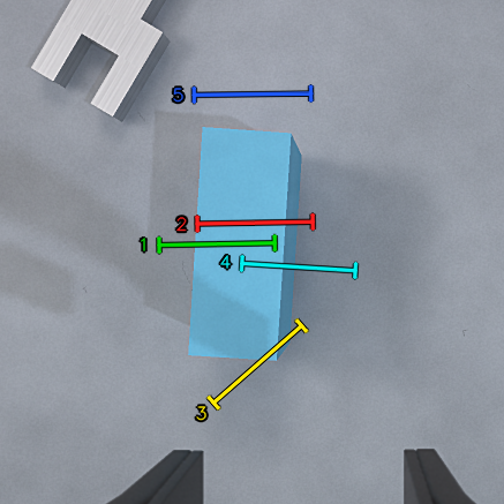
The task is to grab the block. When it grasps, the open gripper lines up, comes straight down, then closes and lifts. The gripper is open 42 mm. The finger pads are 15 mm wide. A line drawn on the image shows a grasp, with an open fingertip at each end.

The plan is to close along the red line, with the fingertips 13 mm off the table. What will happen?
It's held firmly, and lifts cleanly.
